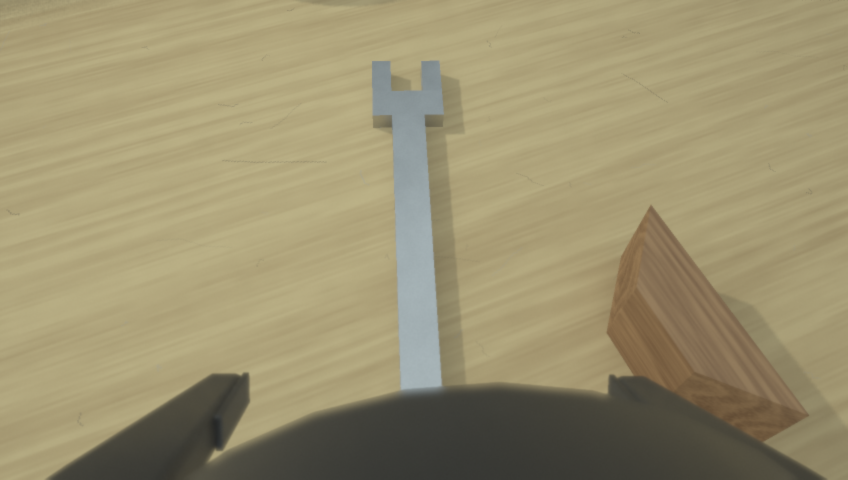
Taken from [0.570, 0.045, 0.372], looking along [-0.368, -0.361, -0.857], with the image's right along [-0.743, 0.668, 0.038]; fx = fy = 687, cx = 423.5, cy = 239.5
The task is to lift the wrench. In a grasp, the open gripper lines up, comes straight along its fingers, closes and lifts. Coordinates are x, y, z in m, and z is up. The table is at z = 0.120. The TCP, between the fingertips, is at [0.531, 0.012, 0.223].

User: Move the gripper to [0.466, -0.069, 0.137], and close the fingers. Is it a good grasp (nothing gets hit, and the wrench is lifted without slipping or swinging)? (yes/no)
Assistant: no

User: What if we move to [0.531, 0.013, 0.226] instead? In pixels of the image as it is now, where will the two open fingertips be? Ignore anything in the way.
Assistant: [249, 385] and [612, 387]

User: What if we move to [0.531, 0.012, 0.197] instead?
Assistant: [268, 421] and [580, 422]

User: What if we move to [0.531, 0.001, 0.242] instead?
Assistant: [200, 316] and [589, 319]

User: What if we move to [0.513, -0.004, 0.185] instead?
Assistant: [293, 347] and [569, 350]
